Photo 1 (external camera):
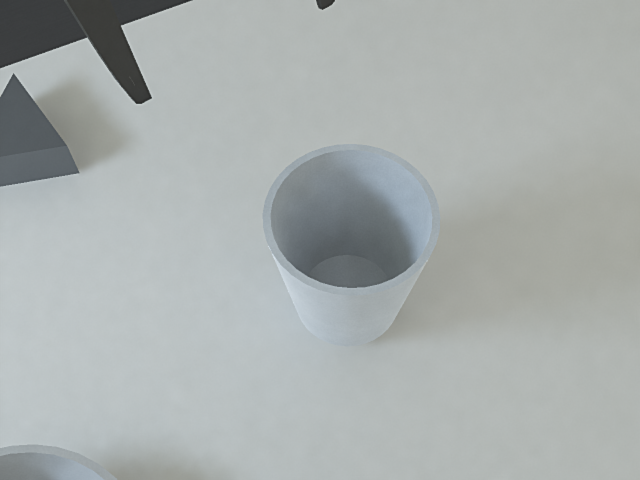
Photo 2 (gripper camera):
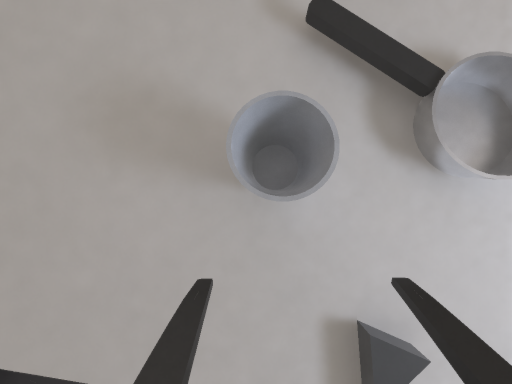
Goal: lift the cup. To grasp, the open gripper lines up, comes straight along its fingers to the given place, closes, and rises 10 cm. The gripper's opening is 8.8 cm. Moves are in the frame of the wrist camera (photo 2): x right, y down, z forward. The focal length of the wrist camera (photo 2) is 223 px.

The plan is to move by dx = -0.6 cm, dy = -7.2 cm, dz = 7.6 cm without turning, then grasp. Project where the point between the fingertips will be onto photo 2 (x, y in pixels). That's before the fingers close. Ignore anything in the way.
[275, 158]

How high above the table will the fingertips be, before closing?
4.9 cm

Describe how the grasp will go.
It's held firmly, and lifts cleanly.
